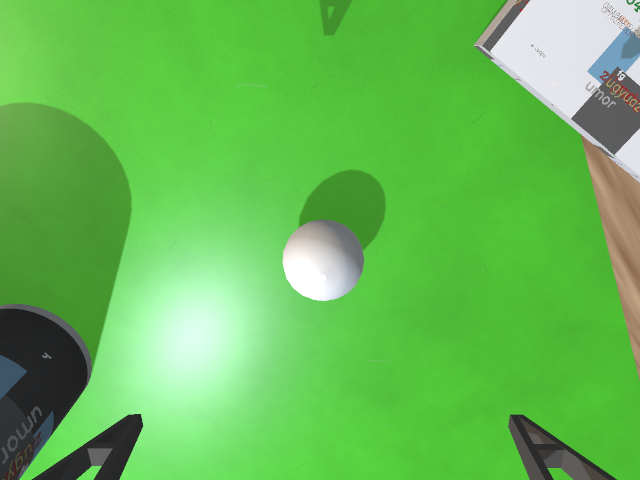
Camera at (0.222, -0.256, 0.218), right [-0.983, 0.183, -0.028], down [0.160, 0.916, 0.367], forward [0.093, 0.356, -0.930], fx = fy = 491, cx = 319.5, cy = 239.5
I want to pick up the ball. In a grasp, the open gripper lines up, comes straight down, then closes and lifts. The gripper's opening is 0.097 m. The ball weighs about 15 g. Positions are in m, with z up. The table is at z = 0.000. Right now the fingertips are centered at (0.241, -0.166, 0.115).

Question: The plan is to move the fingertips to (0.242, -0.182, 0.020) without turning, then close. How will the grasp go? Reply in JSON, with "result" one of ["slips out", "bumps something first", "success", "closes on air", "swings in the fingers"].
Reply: {"result": "slips out"}

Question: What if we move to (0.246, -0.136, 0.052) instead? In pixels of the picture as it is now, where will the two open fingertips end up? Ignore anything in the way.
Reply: (209, 371) and (447, 370)

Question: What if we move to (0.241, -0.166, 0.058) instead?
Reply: (197, 312) and (458, 311)

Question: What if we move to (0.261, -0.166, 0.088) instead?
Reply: (114, 368) and (416, 367)

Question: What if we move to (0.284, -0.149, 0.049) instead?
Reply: (112, 352) and (347, 352)

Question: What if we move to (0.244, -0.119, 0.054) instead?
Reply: (222, 407) and (456, 407)

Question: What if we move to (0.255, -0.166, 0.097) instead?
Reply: (120, 383) and (440, 383)

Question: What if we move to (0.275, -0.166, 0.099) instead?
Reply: (54, 397) and (373, 397)
